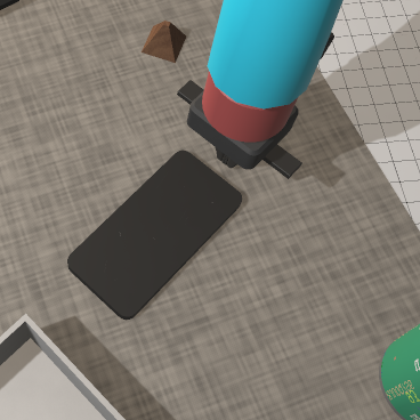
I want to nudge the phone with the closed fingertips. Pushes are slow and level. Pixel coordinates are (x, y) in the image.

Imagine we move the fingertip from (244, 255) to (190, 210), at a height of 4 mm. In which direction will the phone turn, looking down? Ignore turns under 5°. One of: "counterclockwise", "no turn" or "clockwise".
counterclockwise
